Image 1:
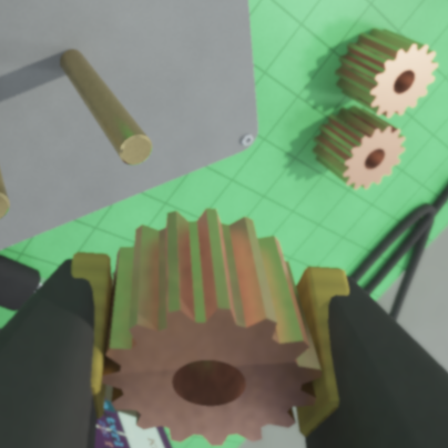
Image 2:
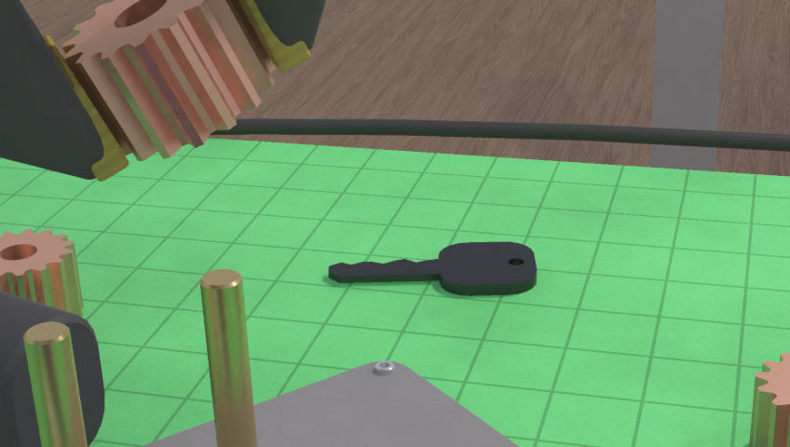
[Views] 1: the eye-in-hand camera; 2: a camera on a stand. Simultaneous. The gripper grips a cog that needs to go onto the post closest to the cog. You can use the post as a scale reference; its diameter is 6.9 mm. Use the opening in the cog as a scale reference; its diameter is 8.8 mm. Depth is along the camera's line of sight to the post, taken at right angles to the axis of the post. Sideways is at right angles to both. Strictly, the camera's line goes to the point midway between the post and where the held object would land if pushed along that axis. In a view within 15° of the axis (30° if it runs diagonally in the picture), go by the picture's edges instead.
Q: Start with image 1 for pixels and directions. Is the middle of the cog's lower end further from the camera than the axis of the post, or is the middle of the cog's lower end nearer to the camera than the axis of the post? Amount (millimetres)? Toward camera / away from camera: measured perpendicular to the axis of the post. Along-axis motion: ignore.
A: 3 mm further

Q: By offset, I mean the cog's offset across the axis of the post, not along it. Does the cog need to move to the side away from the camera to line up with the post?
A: No

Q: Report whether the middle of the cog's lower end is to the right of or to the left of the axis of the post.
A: Left

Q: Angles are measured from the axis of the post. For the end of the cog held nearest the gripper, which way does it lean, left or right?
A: left

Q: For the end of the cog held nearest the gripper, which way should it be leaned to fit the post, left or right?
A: right
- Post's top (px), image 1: [136, 151]
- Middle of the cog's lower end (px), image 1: [199, 277]
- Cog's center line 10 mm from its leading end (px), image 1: [204, 333]
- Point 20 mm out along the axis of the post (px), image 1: [181, 212]
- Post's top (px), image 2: [220, 277]
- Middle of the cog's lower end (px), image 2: [198, 107]
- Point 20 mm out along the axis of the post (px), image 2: [209, 162]
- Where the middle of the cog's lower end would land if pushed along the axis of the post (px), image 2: [216, 288]
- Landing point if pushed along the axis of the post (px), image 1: [128, 169]

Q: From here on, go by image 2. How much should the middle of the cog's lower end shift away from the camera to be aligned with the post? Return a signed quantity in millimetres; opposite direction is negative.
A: +4

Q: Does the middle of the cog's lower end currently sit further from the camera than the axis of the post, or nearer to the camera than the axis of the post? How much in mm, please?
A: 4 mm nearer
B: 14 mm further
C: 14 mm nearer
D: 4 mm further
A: A
